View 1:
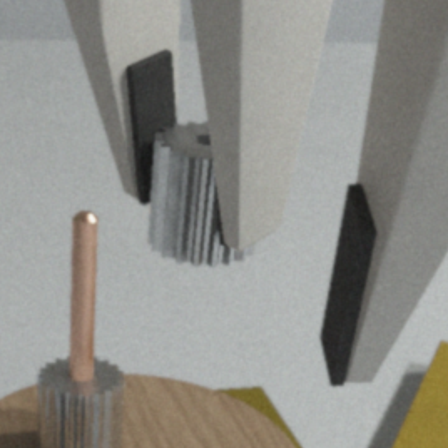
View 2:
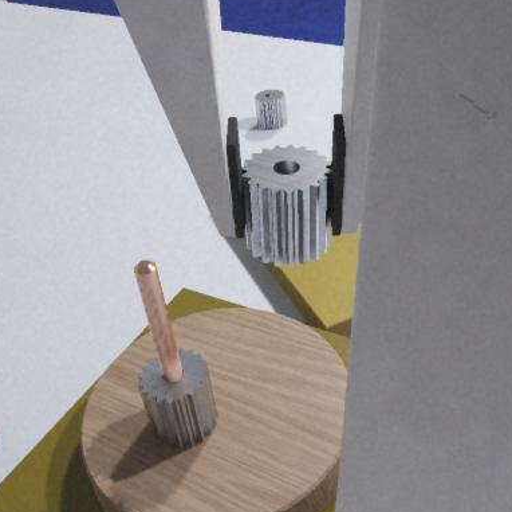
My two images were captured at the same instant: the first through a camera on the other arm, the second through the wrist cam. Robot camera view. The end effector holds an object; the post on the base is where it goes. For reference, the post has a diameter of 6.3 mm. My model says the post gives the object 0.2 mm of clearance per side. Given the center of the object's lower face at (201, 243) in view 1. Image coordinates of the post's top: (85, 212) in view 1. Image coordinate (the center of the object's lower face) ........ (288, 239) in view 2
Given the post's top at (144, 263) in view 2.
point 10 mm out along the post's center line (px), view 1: (86, 172)
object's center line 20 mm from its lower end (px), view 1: (210, 152)
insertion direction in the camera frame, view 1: [-0.02, 0.89, 0.45]
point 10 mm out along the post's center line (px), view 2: (136, 234)
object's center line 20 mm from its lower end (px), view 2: (286, 176)
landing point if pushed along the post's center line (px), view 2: (289, 256)
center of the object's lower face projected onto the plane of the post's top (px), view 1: (199, 268)

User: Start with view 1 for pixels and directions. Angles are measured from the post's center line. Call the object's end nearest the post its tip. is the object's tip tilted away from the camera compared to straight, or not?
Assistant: yes

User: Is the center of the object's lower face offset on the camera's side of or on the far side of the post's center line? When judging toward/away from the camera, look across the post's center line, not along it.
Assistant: camera's side

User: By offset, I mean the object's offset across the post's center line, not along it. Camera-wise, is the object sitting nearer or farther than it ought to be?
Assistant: nearer

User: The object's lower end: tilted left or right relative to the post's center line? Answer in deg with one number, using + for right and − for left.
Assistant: -1

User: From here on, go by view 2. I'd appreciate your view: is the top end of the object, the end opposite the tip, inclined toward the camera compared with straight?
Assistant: Yes
